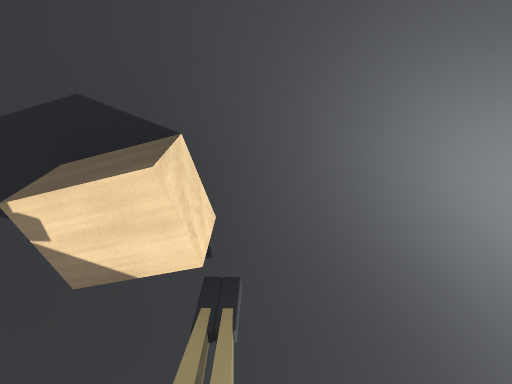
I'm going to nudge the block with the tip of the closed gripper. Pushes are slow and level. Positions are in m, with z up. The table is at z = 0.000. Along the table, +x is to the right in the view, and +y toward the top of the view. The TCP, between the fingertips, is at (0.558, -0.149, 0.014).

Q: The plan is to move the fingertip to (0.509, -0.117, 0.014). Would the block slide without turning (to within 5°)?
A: No

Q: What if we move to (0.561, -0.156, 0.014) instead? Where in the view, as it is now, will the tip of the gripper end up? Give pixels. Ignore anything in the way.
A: (229, 291)

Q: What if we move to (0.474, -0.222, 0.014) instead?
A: (97, 358)

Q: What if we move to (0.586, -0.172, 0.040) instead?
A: (282, 367)

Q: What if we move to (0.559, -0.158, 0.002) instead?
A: (229, 274)

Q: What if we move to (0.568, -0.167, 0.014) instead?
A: (244, 306)
